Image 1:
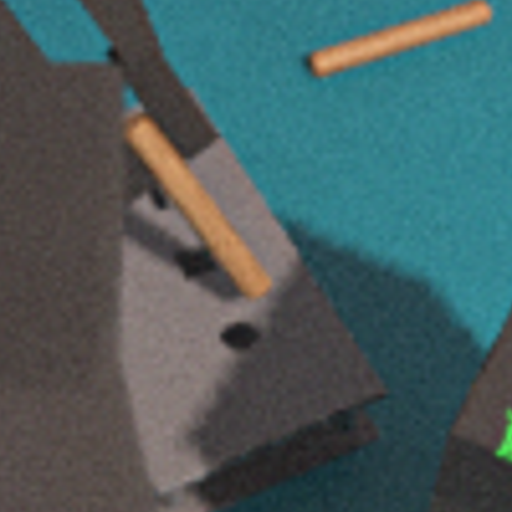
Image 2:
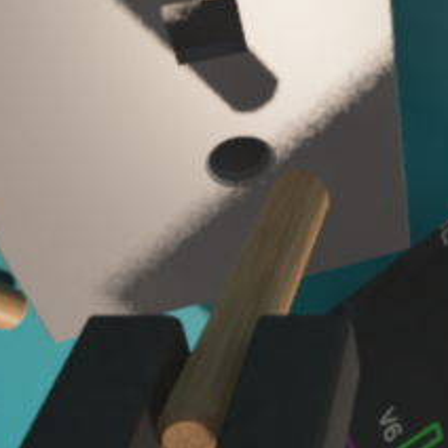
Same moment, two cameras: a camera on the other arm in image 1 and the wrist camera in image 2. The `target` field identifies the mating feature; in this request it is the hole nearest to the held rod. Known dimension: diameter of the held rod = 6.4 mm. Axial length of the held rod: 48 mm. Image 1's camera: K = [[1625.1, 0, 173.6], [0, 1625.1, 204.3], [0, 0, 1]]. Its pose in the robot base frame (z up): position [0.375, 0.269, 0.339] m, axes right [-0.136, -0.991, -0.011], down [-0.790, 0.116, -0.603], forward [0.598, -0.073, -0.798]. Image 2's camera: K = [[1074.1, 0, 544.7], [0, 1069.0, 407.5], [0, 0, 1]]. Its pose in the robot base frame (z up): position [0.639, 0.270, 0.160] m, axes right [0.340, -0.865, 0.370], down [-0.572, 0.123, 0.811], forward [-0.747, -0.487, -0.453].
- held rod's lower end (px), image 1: (258, 289)
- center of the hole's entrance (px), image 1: (239, 333)
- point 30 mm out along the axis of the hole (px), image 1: (242, 245)
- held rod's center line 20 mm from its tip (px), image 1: (208, 222)
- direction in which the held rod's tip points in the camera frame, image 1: [0.51, 0.67, 0.54]
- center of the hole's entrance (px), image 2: (241, 162)
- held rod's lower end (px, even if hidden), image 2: (302, 193)
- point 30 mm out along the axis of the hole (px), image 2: (308, 359)
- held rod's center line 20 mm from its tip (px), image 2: (265, 277)
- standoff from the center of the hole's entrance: 9.1 mm
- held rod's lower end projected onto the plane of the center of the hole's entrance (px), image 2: (281, 138)
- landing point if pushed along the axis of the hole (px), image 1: (257, 315)

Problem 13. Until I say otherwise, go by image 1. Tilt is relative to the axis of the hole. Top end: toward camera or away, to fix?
toward

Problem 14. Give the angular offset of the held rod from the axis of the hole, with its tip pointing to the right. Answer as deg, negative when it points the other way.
31

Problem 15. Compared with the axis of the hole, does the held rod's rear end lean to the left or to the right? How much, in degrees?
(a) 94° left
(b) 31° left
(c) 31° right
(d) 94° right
b

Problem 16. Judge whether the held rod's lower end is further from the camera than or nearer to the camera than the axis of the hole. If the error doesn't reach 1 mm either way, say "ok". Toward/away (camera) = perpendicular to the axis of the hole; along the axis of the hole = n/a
further

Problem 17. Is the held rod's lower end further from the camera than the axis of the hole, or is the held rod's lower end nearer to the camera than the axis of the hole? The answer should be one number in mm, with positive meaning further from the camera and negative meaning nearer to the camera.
4.5

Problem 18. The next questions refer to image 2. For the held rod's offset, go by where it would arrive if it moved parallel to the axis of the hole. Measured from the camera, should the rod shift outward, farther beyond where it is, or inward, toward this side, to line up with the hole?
Outward

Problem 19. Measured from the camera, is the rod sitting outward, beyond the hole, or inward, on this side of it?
Inward

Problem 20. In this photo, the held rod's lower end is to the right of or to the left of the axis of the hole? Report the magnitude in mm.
5.4 mm right

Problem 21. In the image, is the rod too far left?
No
